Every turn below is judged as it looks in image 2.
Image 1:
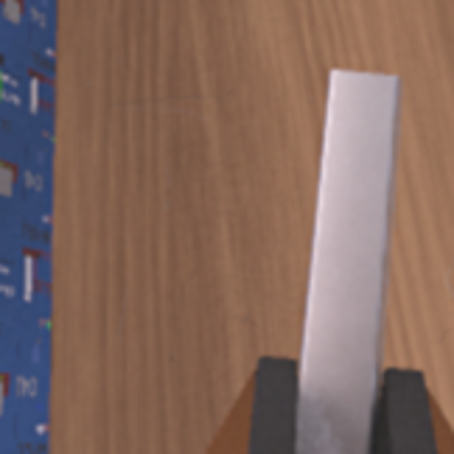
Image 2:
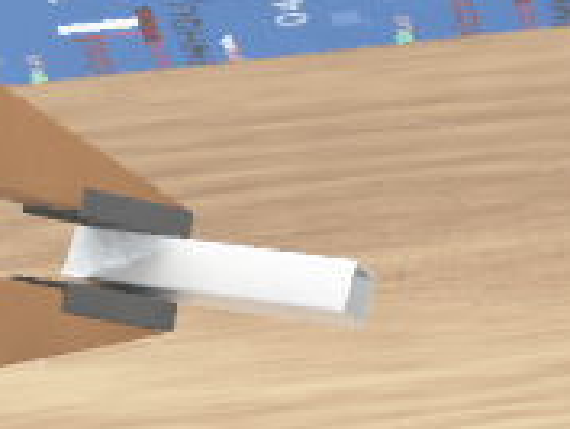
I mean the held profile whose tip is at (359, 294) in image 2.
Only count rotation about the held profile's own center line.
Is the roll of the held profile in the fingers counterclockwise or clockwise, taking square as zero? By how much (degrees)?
Clockwise, 12 degrees
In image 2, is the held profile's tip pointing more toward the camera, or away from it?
Toward
